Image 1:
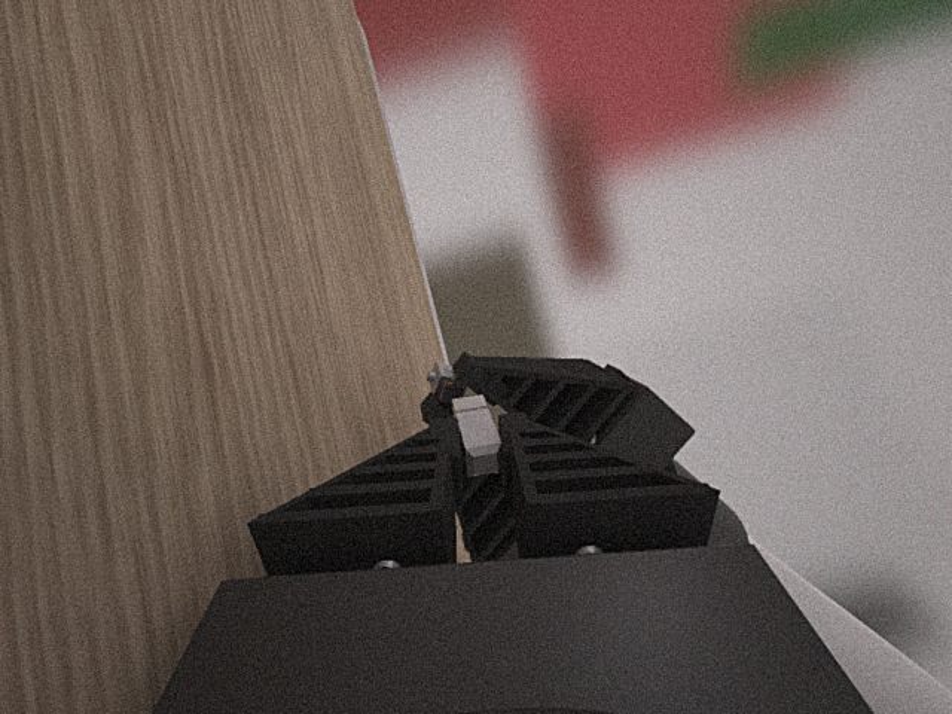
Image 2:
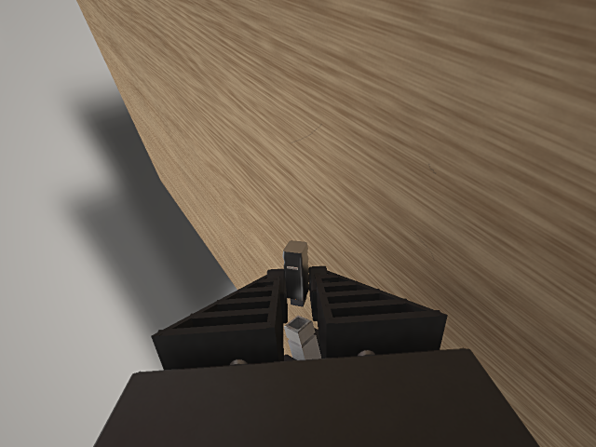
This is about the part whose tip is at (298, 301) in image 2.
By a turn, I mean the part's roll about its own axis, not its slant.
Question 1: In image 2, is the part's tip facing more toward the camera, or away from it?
Away

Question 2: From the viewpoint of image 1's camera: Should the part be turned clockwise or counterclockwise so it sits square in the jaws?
Clockwise

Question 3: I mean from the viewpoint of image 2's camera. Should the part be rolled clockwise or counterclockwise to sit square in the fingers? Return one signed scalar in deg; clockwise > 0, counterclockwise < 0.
-19

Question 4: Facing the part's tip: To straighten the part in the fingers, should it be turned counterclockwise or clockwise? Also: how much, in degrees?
19 degrees clockwise
